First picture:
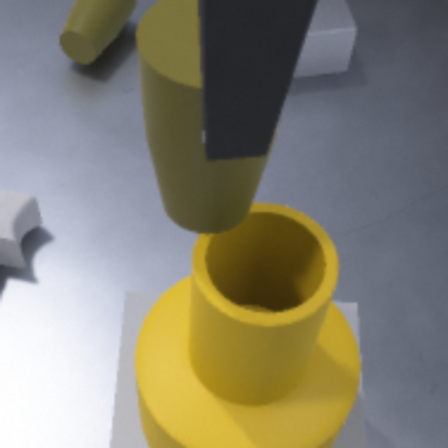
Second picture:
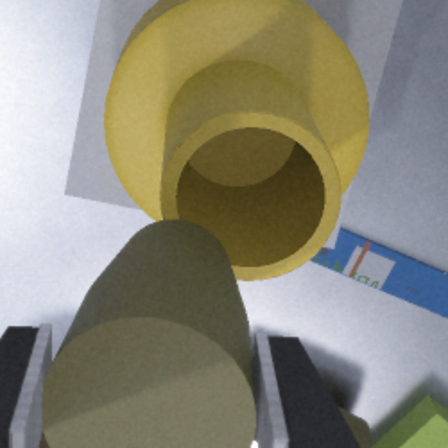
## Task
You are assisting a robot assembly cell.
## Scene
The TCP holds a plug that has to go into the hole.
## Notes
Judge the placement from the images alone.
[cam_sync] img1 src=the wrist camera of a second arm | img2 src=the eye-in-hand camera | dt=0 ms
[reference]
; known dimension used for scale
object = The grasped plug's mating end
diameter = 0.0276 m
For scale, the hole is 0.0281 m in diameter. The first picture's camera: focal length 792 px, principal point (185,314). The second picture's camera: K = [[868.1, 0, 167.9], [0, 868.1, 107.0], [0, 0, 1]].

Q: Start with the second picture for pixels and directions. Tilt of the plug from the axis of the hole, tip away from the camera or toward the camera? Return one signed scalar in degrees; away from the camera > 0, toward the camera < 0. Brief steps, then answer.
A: If it were straight, the plug would be seen about 26° from end-on
It's seen about 25° from end-on
Its tail end leans 26 - 25 = 1° toward the camera, so its tip points away from the camera
So: +1
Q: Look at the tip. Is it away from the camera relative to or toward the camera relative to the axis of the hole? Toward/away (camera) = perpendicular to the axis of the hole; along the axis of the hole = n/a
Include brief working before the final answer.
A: The second picture: tip at (175,272), hole at (250,198)
The first picture: tip at (206,199), hole at (265,260)
Let g be the gap along the axis, d the offset away from the second picture's camera, and s the offset to the right in the second picture
s ≈ -14.9 mm
In the second picture it looks 10.7 mm out along the axis: 0.36 g + 0.92 d + 0.12 s = 10.7
In the first picture it looks 11.6 mm out along the axis: 0.56 g - 0.35 d - 0.75 s = 11.6
Solving: g = 7.4 mm, d = 10.7 mm
So: Away
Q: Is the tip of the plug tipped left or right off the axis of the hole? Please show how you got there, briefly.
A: Tip at (175,272)
30 mm back along its center line: (158,357)
If it were straight, that would be at (171,359)
The difference has a component of 13.4 px left
At about 6.62 px/mm, that's 13.4 / 6.62 = 2.0 mm
Its tail end leans asin(2.0 / 30) = 4° that way, so its tip points right
So: Right
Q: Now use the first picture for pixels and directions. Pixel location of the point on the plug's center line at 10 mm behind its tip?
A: (208,169)
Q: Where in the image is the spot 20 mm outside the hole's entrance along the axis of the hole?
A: (275,208)
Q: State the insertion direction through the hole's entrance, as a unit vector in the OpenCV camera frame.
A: [-0.01, 0.49, 0.87]
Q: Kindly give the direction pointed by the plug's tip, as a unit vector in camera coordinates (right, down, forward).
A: [-0.01, 0.55, 0.84]
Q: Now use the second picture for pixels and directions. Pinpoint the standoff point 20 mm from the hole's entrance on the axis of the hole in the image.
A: (258,242)
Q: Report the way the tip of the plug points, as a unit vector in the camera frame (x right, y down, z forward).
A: [0.09, -0.25, 0.96]
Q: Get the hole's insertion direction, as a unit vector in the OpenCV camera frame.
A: [0.02, -0.26, 0.97]
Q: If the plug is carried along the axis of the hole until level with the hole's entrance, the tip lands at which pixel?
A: (175,255)
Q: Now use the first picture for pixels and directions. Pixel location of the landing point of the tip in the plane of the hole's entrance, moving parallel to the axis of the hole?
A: (205,217)
